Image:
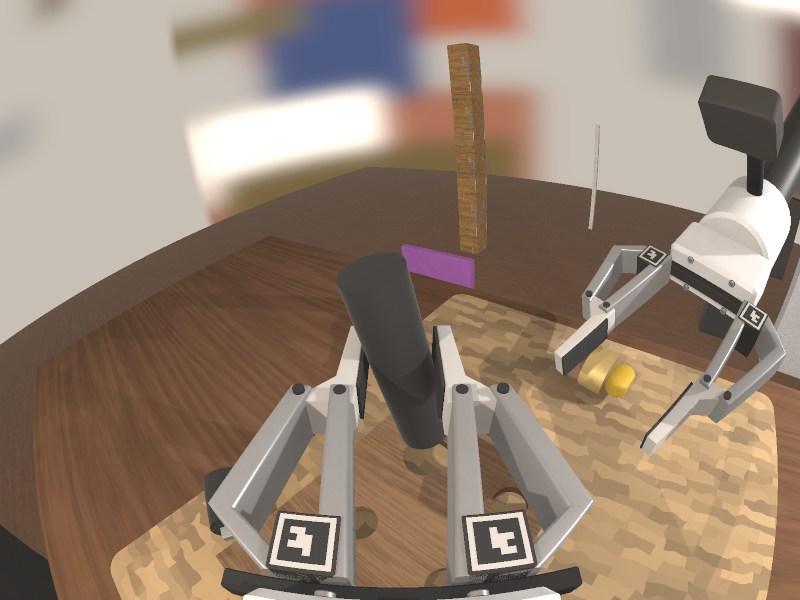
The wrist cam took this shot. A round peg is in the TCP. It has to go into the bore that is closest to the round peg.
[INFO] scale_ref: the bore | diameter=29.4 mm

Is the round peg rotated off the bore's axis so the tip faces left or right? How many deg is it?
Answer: right, 8.0°
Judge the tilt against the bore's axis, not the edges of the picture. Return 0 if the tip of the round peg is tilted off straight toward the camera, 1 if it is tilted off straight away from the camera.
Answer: 1
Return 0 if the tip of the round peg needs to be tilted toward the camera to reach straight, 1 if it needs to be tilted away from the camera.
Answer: 0
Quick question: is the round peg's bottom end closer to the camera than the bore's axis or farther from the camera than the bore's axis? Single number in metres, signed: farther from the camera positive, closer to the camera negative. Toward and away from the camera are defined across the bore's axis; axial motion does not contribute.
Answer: -0.0023
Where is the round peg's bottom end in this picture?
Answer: [424, 428]
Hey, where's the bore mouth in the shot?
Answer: [427, 455]
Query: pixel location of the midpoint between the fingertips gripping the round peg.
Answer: [400, 342]
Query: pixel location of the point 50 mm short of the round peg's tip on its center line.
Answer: [402, 365]
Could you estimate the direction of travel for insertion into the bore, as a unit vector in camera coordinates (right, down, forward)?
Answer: [0.10, 0.85, 0.52]
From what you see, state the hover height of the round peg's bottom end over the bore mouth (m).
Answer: 0.0306 m
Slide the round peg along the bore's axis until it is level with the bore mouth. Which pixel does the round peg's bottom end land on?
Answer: [427, 458]
